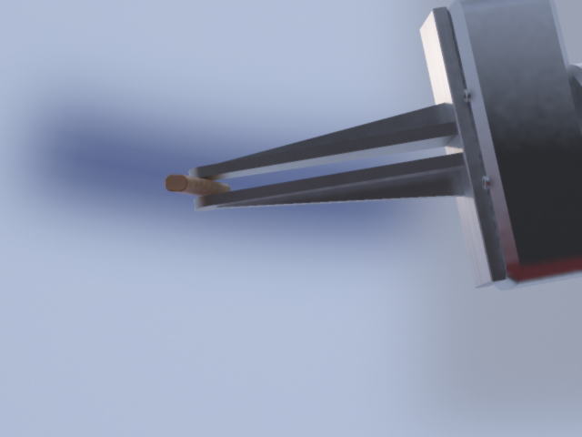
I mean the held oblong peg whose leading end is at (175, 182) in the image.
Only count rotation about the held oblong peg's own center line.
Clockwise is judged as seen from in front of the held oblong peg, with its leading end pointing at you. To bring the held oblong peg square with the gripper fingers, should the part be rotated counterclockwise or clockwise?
Counterclockwise
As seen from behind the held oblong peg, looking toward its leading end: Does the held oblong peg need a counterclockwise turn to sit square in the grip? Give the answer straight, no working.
No
